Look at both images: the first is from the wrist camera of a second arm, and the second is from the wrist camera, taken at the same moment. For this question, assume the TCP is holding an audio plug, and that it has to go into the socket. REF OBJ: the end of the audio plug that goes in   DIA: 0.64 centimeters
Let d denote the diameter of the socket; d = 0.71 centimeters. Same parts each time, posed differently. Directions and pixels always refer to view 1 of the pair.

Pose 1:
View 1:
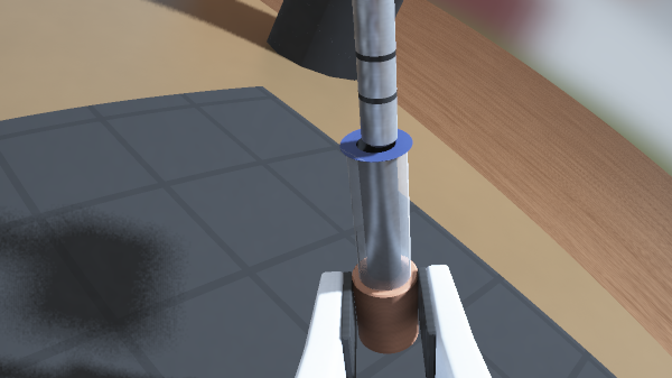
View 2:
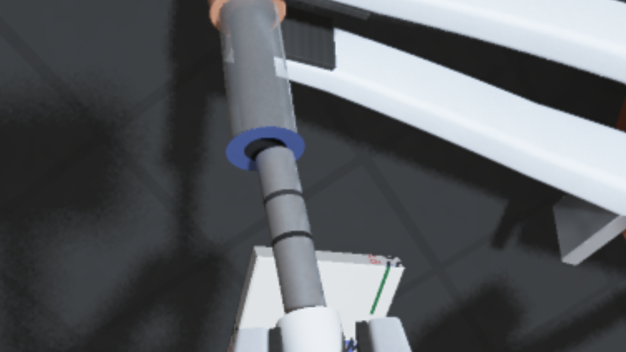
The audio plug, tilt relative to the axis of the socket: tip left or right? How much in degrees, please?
Left, 1°

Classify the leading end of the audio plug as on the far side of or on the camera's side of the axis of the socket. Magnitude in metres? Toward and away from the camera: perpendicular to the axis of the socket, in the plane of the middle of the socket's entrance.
Camera's side, 0.0011 m
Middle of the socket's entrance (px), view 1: (376, 143)
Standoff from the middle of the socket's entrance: 0.0011 m

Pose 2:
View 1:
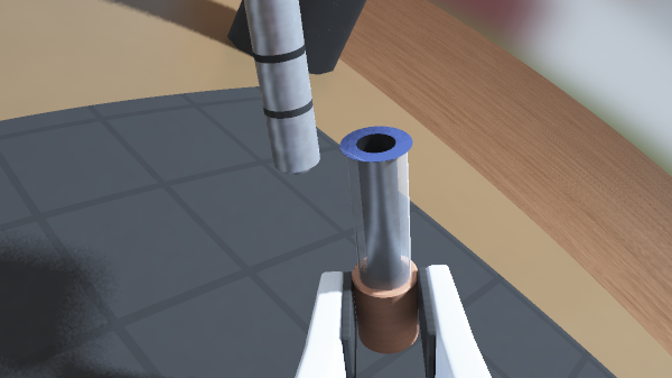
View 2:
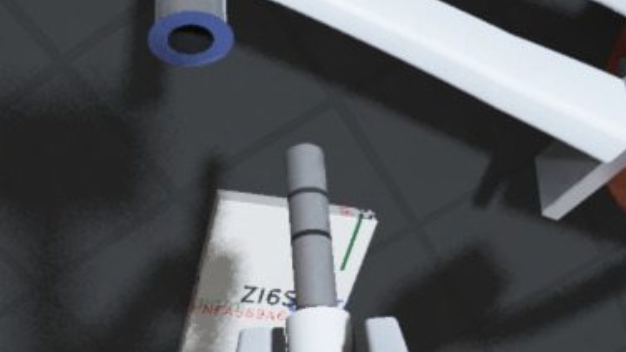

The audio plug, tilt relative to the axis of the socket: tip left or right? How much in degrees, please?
0°

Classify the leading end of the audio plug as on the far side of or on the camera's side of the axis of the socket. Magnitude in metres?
Camera's side, 0.0211 m
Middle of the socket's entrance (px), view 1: (376, 143)
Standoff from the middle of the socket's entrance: 0.0096 m

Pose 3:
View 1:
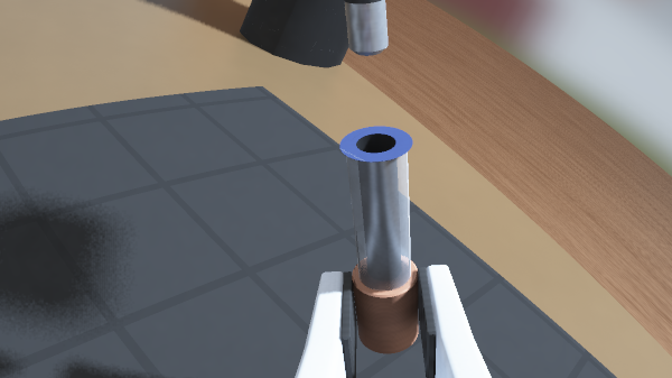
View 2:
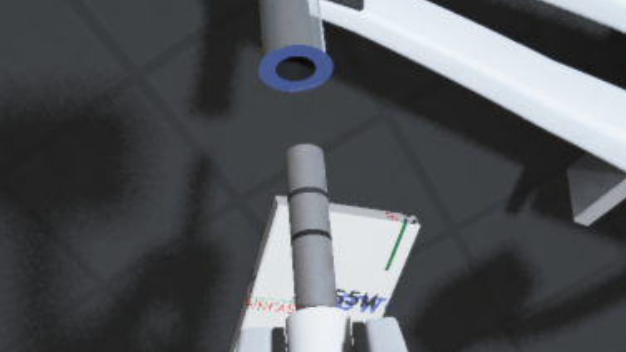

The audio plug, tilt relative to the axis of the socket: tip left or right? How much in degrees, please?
0°

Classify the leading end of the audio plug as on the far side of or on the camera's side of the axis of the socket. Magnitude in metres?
0.0000 m
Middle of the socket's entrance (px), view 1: (376, 143)
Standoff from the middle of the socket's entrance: 0.0174 m

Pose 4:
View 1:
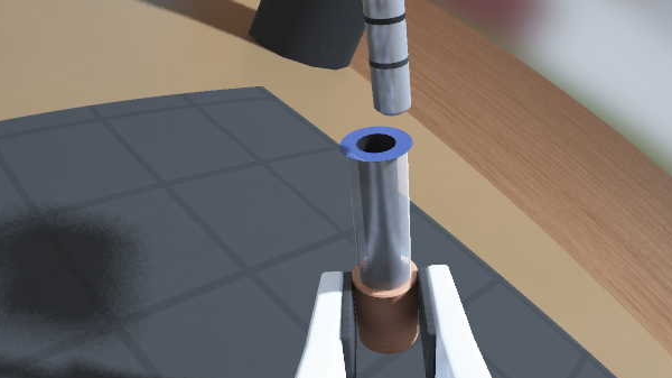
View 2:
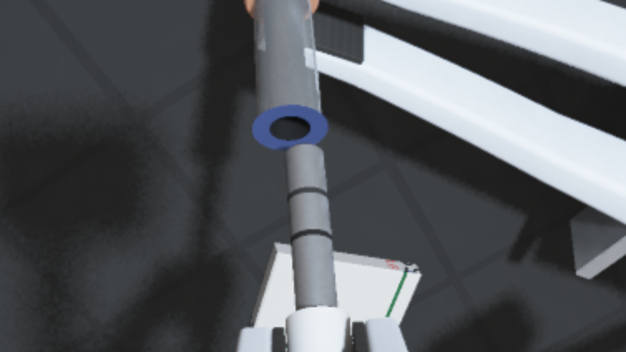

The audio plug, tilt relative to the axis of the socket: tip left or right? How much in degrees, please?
Right, 1°

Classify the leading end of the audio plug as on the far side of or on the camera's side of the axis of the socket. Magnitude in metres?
Camera's side, 0.0007 m
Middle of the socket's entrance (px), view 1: (376, 143)
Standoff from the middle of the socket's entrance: 0.0067 m

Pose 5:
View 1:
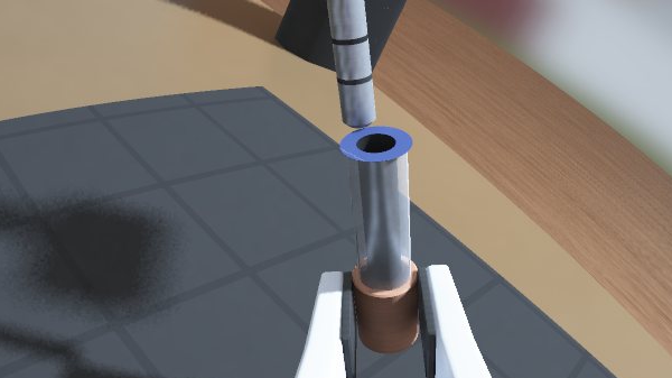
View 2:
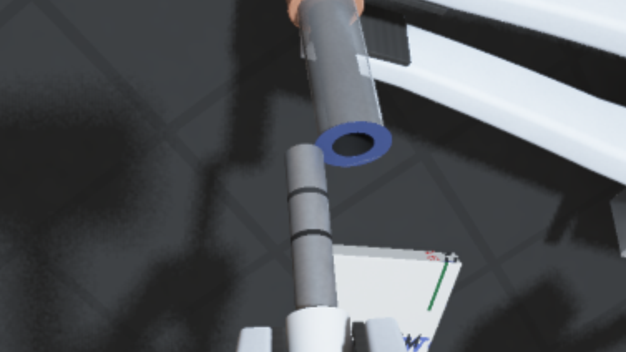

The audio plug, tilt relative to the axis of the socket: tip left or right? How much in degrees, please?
Right, 1°

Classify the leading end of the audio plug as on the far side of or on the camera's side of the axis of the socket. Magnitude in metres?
Far side, 0.0078 m
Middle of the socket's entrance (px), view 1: (376, 143)
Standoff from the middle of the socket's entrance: 0.0003 m

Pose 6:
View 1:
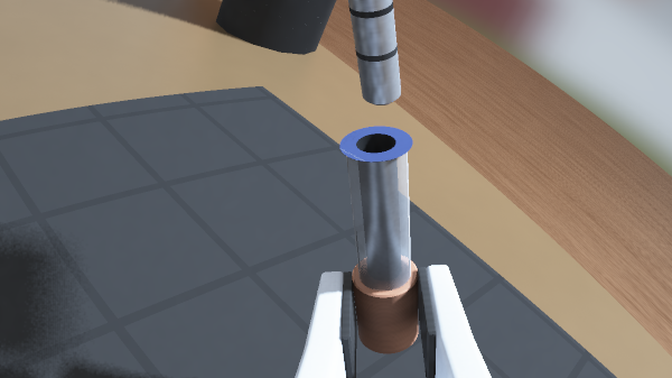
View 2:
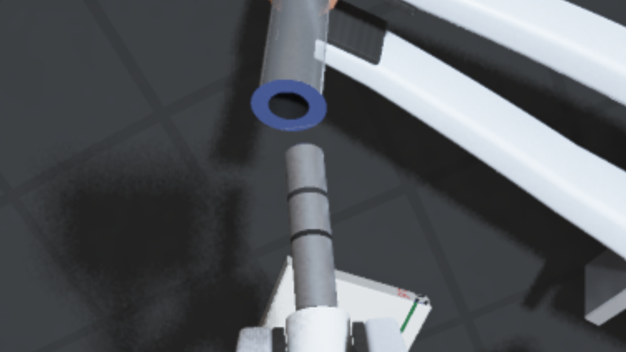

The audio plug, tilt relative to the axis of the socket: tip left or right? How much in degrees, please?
Right, 2°

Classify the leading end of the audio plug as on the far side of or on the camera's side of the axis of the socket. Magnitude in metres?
Camera's side, 0.0029 m
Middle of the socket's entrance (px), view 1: (376, 143)
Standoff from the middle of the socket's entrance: 0.0101 m
